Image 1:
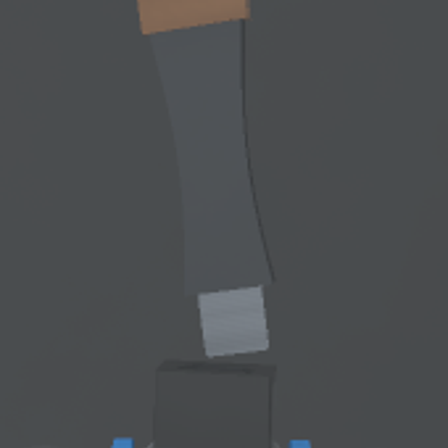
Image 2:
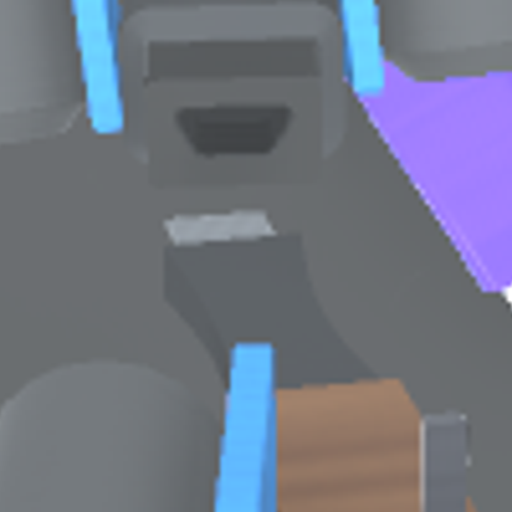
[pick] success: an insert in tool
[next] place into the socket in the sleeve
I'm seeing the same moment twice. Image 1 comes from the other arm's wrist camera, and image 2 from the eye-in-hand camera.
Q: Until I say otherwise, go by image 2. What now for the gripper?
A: Swing the insert's rear end 10° left, pivoting on its tip. Move the insert 1.2 mm right and 5.2 mm closer to the camera. Then slide it straight in.
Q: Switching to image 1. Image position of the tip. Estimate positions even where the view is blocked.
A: (238, 351)
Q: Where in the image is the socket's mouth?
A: (217, 367)
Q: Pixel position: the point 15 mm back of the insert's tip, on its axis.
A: (214, 164)
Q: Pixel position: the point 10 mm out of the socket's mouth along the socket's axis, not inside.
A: (222, 239)
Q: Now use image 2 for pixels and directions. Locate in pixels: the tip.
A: (214, 231)
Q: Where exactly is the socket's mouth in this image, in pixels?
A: (234, 132)
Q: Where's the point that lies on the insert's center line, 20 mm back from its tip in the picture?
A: (289, 378)
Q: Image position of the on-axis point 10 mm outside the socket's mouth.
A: (236, 200)
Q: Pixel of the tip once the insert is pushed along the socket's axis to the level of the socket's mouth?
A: (214, 227)
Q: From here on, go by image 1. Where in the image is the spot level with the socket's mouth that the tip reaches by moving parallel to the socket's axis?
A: (238, 358)
